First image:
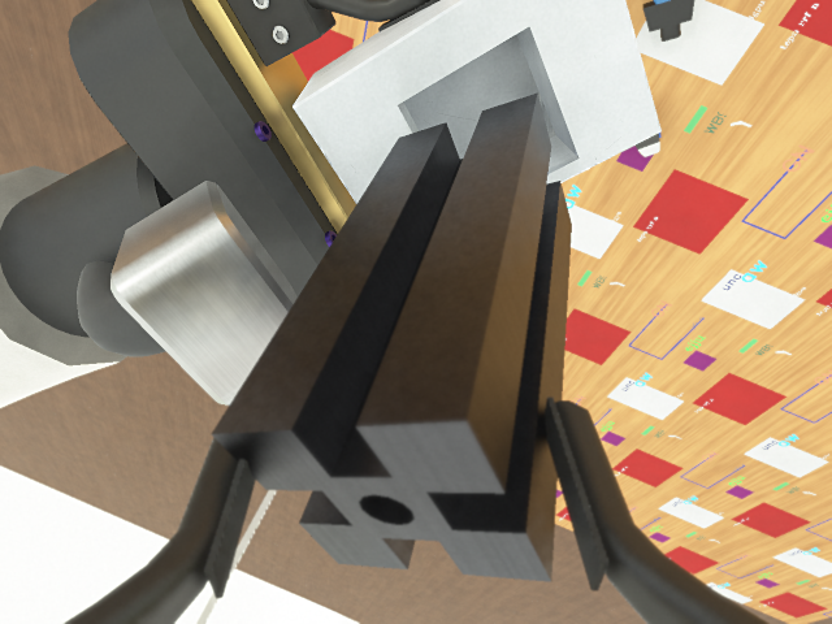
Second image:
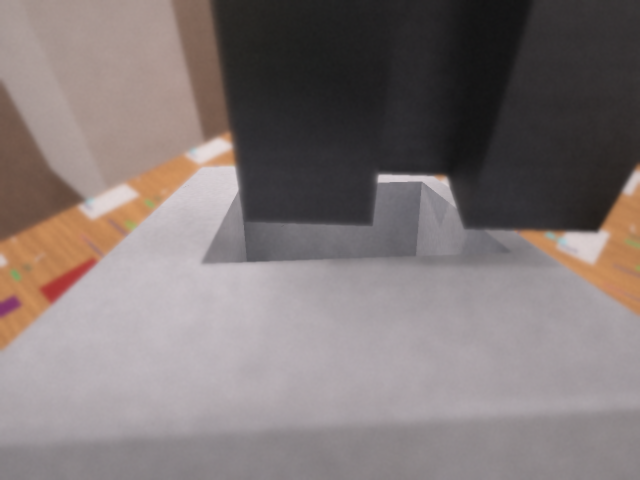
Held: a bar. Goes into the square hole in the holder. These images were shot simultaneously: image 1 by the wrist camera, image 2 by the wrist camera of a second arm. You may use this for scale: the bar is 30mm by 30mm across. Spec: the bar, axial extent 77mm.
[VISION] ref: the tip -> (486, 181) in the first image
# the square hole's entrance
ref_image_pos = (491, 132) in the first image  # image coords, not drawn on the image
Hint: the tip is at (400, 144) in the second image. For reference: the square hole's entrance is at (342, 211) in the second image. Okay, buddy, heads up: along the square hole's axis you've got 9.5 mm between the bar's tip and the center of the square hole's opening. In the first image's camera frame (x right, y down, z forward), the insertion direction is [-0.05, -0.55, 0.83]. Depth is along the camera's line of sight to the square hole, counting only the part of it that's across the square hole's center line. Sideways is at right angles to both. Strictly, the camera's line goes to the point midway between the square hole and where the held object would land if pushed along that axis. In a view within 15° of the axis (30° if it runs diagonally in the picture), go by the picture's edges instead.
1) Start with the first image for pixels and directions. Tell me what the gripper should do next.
Tilt the bar's tail end 19° right, pivoting on its tip. Turn it 6° counterclockwise, as seen from its tail end. Shift the bar 6 mm right and 6 mm towards the camera. Then push it straight in.
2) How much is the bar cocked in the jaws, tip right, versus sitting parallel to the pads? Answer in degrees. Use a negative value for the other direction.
15
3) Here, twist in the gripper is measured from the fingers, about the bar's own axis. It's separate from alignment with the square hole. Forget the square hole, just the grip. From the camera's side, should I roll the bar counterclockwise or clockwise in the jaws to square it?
clockwise
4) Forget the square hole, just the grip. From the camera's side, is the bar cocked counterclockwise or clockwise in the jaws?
counterclockwise
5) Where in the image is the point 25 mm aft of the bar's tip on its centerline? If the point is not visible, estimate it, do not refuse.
(466, 247)
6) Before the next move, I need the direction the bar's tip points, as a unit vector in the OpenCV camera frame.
[0.24, -0.66, 0.71]
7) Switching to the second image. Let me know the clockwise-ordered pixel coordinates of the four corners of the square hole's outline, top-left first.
(240, 186), (421, 181), (512, 252), (200, 264)
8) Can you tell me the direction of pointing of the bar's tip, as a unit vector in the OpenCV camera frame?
[0.00, 0.76, 0.65]
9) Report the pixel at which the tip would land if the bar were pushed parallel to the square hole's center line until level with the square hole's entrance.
(395, 223)
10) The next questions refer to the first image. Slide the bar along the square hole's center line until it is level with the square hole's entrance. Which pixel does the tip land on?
(480, 167)
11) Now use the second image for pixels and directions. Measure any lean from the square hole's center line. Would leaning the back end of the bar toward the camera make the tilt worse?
Yes
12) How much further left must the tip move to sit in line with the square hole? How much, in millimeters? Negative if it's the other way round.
7
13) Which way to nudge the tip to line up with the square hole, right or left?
left
